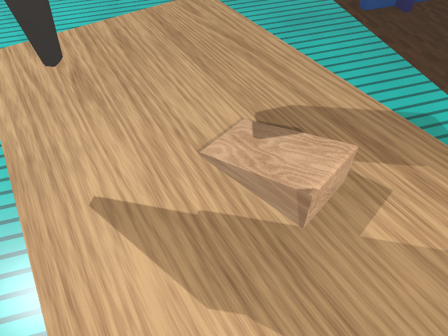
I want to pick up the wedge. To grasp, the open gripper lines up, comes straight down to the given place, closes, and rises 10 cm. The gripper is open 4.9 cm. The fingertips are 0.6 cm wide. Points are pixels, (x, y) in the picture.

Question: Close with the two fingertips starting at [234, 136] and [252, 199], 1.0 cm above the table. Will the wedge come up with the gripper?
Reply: No.
